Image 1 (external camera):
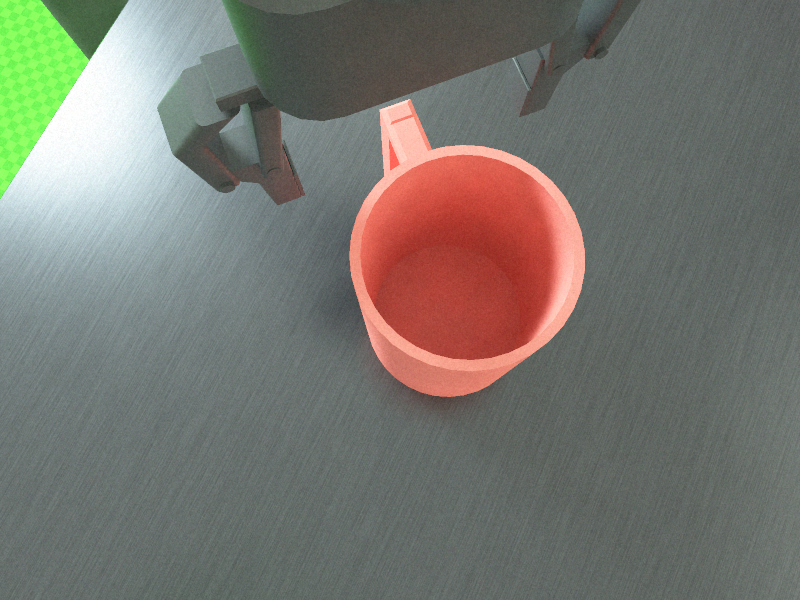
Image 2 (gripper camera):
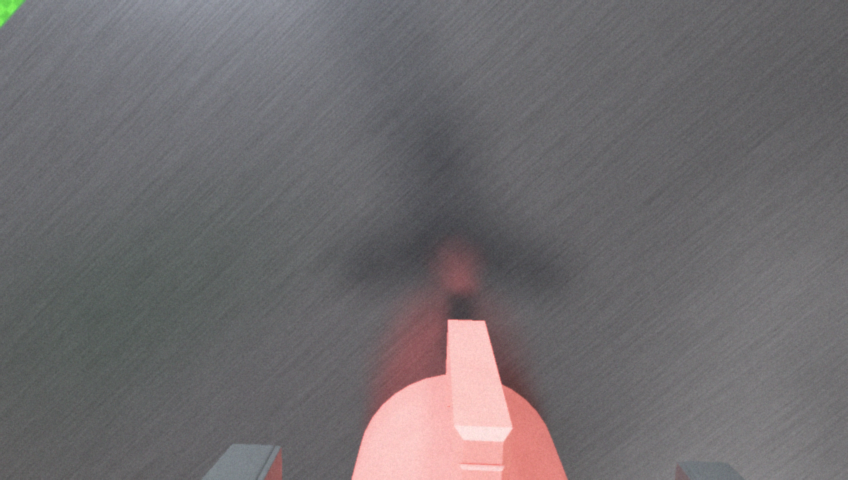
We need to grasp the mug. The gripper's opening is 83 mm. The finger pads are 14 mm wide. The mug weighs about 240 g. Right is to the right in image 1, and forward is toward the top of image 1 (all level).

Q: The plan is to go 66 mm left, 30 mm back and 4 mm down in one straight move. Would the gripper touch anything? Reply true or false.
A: true
